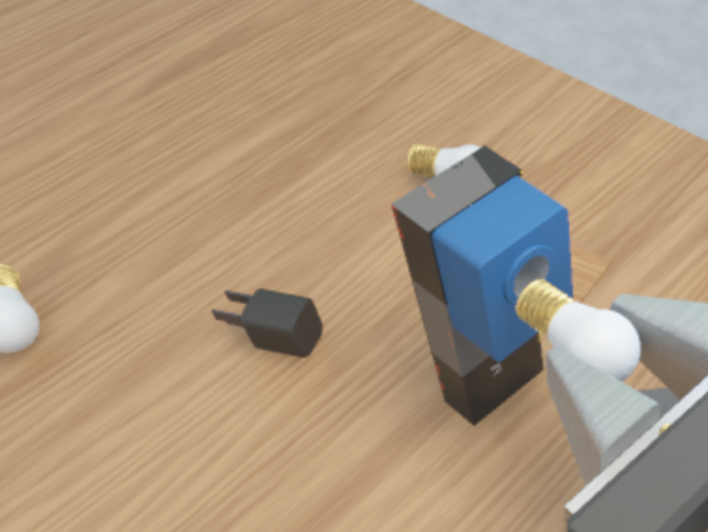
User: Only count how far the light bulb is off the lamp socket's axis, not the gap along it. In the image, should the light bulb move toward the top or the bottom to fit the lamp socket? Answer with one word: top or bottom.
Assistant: top

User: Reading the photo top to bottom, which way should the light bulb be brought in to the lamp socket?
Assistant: Toward the top

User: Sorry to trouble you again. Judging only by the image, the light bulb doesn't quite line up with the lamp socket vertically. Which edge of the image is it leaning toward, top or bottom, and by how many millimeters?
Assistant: Bottom, 6.5 mm

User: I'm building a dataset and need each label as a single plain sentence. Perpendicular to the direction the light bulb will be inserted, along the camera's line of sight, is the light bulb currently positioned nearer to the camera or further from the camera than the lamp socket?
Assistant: It is positioned nearer to the camera.

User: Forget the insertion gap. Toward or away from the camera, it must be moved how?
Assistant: Away from the camera

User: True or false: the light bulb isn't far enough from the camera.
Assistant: True
